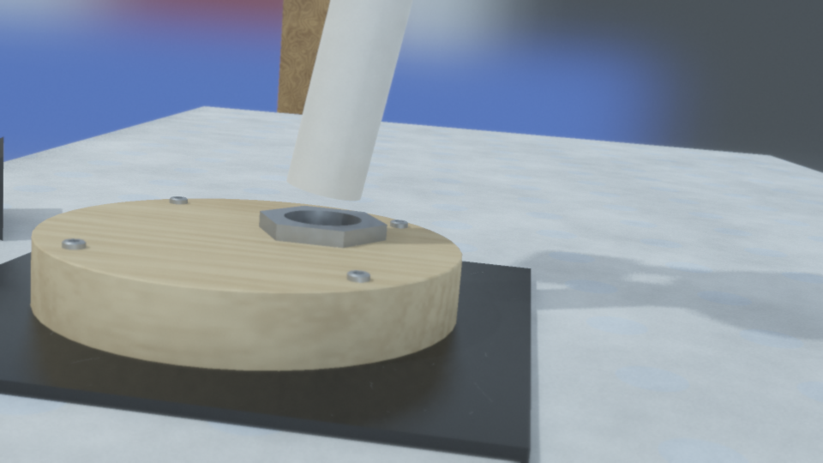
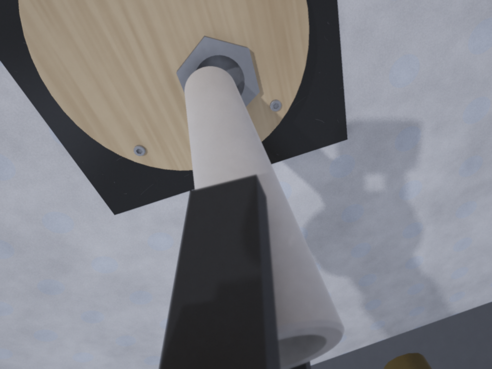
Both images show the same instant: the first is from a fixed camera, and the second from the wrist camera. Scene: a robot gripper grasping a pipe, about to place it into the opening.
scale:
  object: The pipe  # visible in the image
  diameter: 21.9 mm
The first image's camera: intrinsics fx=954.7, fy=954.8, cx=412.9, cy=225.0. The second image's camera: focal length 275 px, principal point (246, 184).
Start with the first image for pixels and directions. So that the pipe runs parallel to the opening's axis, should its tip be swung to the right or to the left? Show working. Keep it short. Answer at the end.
Tip at (323, 189)
50 mm back along its center line: (367, 17)
If it were straight, that would be at (335, 11)
The difference has a component of 31.9 px to the right
At about 3.62 px/mm, that's 31.9 / 3.62 = 8.8 mm
Its tail end leans asin(8.8 / 50) = 10° that way, so its tip points to the left
Answer: right
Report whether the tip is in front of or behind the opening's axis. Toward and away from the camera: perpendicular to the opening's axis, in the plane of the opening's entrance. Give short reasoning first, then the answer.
The first image: tip at (323, 189), opening at (323, 217)
The second image: tip at (210, 92), opening at (219, 82)
Let g be the gap along the axis, d the offset away from the first image's camera, and s the offset to the right in the first image
s ≈ -0.4 mm
In the first image it looks 8.2 mm out along the axis: 0.98 g + 0.19 d = 8.2
In the second image it looks -4.8 mm across the axis (right is positive): 0.98 d + 0.22 s = -4.8
Solving: g = 9.3 mm, d = -4.8 mm
Answer: in front
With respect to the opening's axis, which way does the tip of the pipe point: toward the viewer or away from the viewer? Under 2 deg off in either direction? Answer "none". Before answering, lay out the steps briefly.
If it were straight, the pipe would be seen about 81° from end-on
It's seen about 80° from end-on
Its tail end leans 81 - 80 = 1° toward the viewer, so its tip points away from the viewer
Answer: none
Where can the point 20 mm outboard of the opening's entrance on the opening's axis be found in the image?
(327, 150)
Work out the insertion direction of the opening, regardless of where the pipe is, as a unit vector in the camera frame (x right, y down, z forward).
[-0.08, 0.98, 0.19]
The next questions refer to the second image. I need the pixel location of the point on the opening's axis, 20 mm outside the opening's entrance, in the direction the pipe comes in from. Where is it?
(223, 94)
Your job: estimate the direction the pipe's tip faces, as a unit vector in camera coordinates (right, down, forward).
[-0.21, -0.66, 0.72]
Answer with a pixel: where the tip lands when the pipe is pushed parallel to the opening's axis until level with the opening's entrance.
(210, 87)
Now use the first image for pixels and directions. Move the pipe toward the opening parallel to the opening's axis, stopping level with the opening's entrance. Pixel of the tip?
(321, 220)
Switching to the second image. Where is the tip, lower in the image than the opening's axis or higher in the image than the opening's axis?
lower
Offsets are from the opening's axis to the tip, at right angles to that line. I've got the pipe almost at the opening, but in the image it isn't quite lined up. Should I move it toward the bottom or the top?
top
